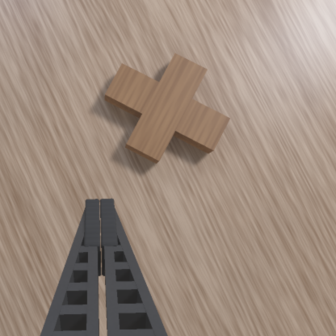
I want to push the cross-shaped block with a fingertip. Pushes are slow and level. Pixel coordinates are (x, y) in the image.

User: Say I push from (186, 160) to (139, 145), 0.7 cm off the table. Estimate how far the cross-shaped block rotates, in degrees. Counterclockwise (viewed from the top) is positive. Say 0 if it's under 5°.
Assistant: -28

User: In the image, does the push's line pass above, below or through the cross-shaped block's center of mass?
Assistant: Below it

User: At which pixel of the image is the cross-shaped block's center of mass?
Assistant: (165, 109)

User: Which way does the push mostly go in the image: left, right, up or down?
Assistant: left
